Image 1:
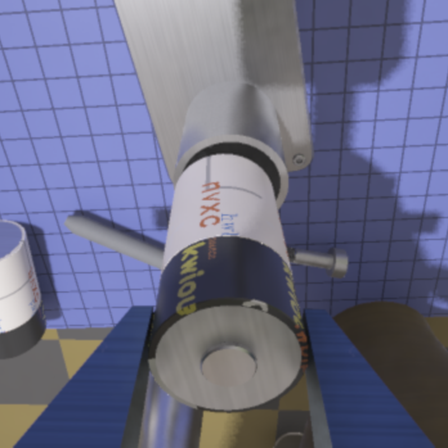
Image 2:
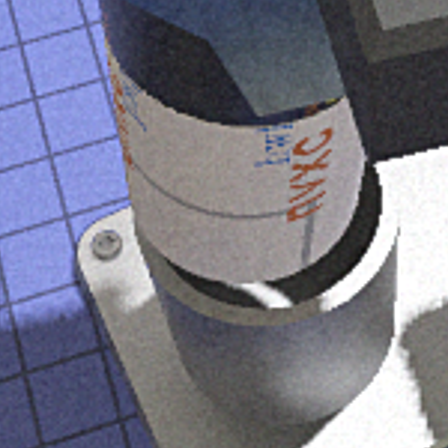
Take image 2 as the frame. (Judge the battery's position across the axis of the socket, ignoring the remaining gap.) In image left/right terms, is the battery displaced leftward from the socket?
Yes
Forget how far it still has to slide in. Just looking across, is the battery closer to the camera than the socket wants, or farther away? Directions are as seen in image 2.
farther away
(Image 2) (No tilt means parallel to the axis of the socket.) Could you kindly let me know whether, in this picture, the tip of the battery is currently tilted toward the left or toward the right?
The tip is tilted toward the left.
